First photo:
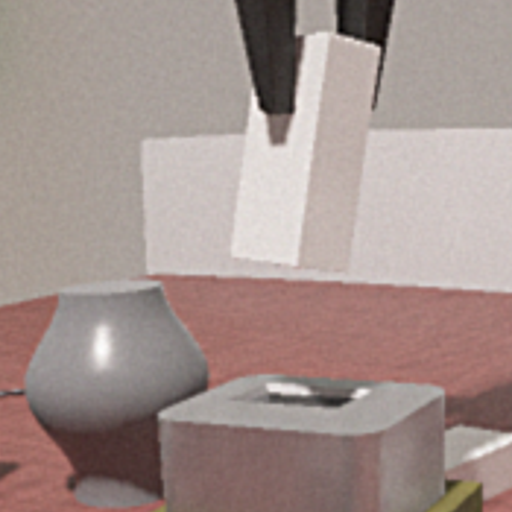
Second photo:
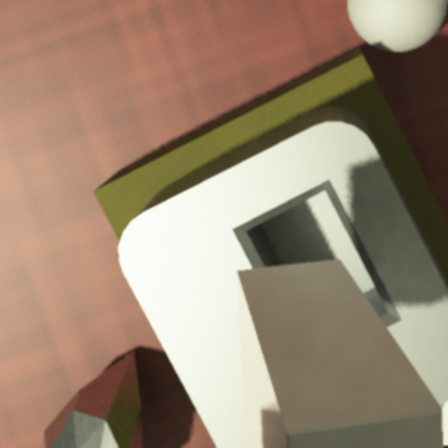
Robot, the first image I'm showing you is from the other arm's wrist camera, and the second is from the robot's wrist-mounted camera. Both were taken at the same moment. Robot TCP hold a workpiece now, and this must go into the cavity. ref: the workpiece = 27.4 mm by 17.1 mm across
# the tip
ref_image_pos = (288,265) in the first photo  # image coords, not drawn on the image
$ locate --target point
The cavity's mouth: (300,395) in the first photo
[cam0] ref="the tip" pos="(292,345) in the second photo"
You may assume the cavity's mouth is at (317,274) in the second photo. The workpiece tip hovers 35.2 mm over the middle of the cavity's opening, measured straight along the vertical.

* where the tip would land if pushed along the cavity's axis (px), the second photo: (298,283)
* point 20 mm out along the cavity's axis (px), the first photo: (297,320)
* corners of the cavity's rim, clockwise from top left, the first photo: (237,399), (269,384), (362,391), (334,406)
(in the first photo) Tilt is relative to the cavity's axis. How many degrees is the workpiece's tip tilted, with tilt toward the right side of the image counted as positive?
-9°
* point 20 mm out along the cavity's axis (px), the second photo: (316,305)
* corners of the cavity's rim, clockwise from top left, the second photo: (245,233), (325,192), (388,315), (309,356)
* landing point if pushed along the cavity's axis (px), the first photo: (292,398)
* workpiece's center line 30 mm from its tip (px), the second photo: (325,426)
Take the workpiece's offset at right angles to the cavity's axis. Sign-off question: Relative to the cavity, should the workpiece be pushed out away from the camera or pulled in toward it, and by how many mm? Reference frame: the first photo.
Out away from the camera, 4 mm
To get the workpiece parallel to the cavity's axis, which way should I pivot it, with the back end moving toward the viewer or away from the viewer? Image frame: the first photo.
toward
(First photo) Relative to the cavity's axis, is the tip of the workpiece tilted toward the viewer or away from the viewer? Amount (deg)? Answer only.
toward, 5 degrees
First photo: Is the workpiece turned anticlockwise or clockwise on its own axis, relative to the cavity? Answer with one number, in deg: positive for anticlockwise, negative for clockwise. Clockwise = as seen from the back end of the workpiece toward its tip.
-24
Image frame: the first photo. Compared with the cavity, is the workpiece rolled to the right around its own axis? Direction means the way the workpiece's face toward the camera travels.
no
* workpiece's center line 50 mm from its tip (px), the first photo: (315,73)
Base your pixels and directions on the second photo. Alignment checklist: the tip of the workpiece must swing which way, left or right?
right
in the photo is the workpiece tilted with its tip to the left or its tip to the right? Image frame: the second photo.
left
